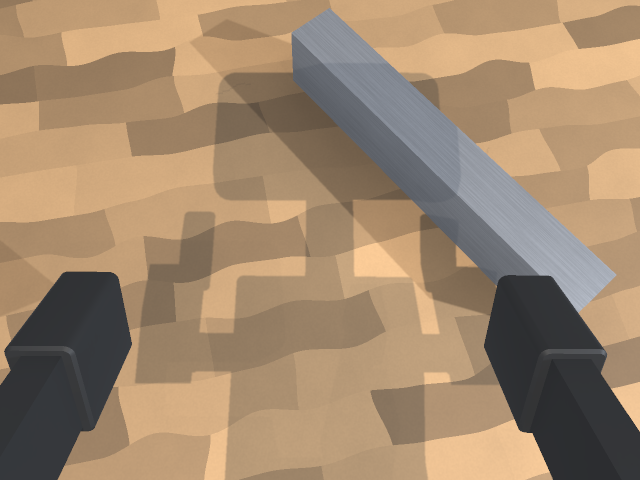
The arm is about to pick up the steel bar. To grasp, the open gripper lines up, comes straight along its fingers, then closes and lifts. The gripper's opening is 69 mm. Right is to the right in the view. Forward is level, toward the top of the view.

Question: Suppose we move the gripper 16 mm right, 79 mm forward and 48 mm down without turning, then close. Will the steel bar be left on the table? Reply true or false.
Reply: true

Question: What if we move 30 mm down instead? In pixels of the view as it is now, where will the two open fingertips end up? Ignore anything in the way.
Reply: (166, 338) and (450, 340)

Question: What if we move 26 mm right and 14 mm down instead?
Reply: (269, 325) and (588, 327)

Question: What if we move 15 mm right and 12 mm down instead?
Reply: (214, 323) and (540, 325)

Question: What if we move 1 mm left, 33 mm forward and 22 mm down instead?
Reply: (169, 202) and (443, 205)
